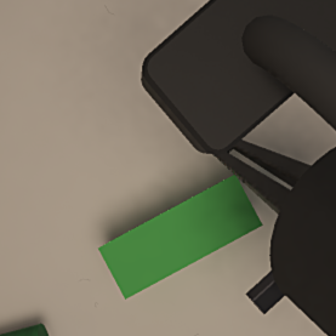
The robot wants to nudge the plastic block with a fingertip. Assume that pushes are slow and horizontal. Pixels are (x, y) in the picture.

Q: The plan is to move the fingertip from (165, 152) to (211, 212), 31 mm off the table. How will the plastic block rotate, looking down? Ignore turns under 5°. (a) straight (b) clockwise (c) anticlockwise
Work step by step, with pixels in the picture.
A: In the picture, it goes mostly down.
The center of mass is at (179, 235).
The push's line passes right of the center of mass.
Pushing down, right of the center of mass, turns it clockwise.
Answer: b
